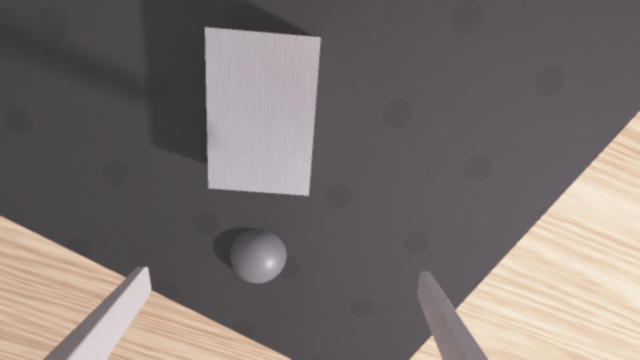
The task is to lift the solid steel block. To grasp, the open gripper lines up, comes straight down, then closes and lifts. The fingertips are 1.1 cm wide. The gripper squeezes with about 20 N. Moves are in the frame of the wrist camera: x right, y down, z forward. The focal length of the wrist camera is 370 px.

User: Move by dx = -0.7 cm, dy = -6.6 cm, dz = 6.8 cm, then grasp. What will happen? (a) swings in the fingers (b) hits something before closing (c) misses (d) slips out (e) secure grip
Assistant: e

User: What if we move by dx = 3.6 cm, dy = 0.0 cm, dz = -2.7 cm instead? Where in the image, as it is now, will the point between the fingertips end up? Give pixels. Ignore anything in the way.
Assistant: (409, 307)

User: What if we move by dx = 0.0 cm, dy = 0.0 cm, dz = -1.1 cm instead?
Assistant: (281, 290)

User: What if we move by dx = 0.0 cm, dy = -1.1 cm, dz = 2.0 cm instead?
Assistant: (289, 237)

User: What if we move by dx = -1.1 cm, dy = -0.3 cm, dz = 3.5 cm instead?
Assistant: (266, 251)

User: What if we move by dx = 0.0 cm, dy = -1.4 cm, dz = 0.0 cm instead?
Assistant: (284, 238)

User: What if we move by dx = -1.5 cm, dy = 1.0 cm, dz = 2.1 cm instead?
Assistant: (251, 290)

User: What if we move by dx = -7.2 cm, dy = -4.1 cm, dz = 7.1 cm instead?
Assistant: (162, 168)
